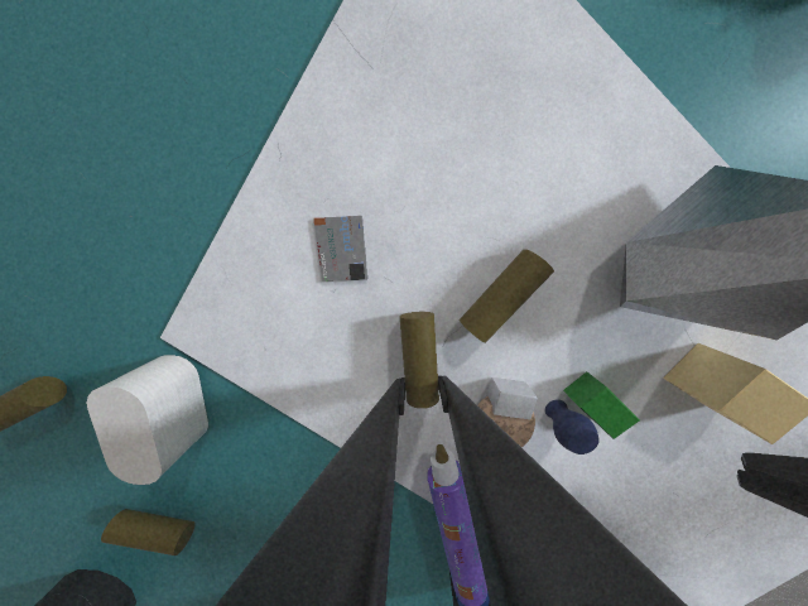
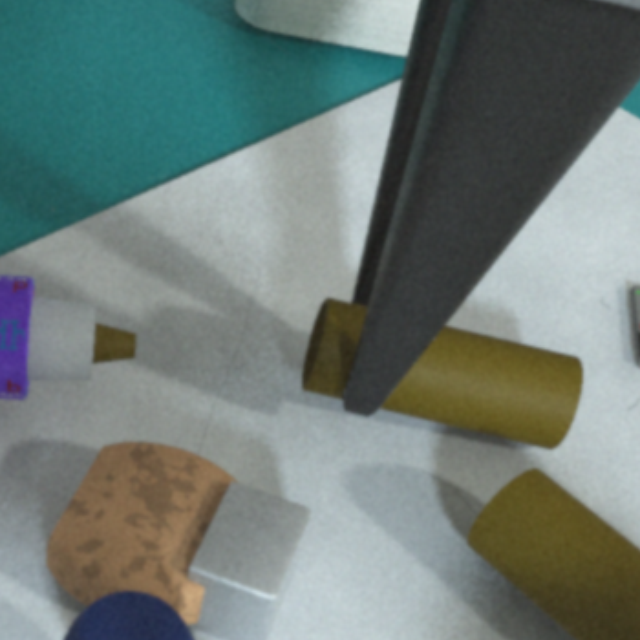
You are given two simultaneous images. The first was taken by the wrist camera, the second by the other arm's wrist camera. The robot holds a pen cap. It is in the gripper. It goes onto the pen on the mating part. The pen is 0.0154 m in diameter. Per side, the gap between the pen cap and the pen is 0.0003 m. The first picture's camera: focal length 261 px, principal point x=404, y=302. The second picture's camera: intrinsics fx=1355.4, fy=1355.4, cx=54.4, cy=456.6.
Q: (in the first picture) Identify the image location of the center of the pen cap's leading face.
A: x=422, y=399
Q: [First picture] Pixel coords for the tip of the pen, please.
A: x=439, y=447
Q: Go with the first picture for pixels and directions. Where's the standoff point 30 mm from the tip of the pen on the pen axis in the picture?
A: x=430, y=403
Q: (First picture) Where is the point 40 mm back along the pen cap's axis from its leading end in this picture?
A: x=417, y=327
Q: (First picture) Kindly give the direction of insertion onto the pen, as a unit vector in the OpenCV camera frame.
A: [0.21, 0.94, 0.25]
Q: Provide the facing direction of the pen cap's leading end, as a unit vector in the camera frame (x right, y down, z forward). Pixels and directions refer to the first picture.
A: [0.08, 0.98, 0.16]
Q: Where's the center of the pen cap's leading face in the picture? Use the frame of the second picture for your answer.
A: x=314, y=343
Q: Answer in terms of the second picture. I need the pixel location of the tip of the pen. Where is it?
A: x=135, y=346
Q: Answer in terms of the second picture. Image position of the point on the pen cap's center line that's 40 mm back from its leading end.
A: x=526, y=394
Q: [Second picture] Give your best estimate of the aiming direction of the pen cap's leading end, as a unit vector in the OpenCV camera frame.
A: [-0.97, -0.24, 0.03]
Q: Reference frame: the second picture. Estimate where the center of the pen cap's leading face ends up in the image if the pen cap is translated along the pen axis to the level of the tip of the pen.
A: x=135, y=332
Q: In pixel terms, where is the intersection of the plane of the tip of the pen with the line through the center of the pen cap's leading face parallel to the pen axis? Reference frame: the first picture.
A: x=434, y=448
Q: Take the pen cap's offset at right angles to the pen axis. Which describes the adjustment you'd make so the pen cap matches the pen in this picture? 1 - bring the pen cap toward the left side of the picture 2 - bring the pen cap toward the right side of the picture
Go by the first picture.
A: 2
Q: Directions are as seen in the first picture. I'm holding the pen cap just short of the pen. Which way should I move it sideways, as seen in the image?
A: Right.
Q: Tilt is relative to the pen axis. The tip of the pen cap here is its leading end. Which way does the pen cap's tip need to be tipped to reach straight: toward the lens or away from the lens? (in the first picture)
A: Away from the lens, by 6°.
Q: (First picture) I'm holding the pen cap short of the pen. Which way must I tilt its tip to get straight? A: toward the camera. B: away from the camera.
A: B
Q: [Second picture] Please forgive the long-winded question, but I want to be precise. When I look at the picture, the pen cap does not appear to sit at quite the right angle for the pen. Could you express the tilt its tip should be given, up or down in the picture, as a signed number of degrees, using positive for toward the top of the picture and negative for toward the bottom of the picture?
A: -10°
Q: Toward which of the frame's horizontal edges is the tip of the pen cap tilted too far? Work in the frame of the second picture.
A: Toward the top edge
